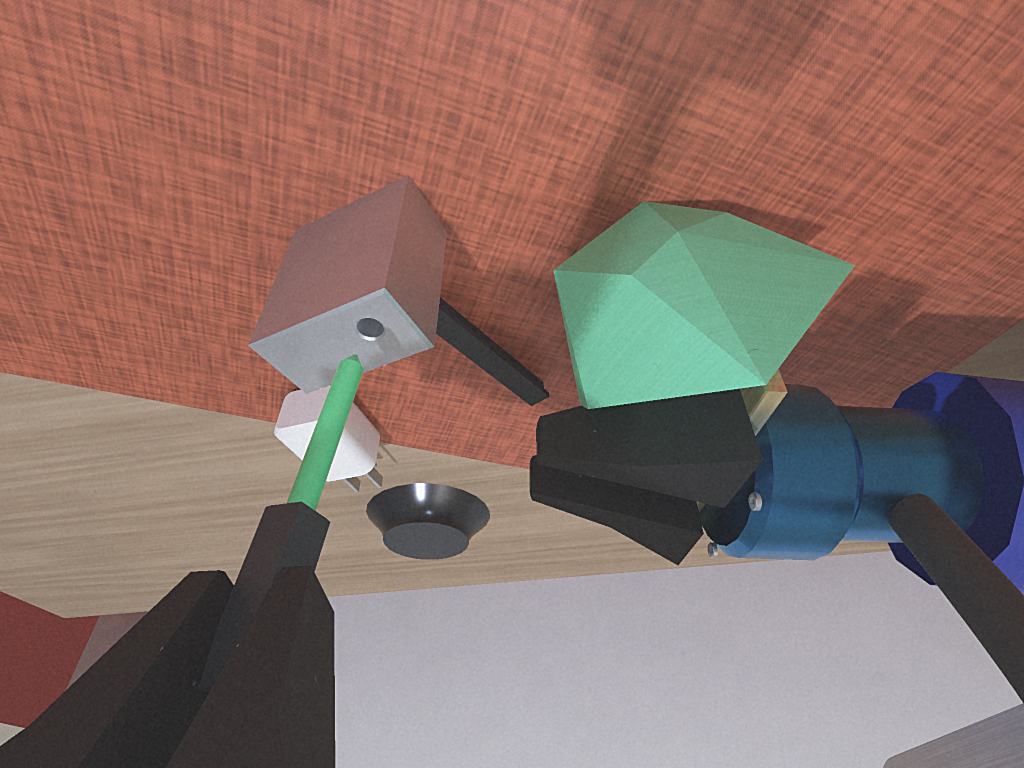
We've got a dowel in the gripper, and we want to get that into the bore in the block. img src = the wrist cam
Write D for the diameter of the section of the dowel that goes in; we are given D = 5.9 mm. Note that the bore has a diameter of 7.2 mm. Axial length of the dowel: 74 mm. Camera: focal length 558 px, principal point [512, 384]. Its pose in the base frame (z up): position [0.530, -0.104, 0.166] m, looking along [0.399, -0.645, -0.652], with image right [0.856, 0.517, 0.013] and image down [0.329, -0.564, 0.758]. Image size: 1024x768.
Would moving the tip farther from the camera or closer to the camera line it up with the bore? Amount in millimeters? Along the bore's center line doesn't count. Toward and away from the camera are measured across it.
4.5 mm farther
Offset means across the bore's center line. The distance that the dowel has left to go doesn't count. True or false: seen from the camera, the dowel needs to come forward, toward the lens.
False
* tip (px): [355, 356]
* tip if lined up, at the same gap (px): [361, 369]
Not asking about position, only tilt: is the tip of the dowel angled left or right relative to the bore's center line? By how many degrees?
5.0° right
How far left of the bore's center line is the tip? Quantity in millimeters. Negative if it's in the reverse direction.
+2.1
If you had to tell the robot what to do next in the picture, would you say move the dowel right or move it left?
I'd say move it right.
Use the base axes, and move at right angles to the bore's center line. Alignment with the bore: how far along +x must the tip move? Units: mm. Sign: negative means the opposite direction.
+2.9
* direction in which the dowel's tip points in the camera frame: [0.10, -0.78, 0.62]
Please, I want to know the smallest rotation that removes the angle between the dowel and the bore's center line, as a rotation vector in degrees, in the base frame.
[-5, 4, 0]
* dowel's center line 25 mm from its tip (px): [324, 442]
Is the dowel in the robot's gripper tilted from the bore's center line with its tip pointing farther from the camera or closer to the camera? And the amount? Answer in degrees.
4.5° closer
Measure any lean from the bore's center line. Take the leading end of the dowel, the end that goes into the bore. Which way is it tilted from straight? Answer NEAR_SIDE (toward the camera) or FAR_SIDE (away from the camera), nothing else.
NEAR_SIDE
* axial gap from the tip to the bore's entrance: 14.6 mm
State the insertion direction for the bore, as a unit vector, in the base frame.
[0.00, 0.00, -1.00]
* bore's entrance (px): [369, 329]
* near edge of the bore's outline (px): [372, 320]
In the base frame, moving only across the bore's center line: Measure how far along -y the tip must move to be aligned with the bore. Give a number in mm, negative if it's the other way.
+4.0
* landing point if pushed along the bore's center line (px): [364, 315]
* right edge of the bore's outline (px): [383, 332]
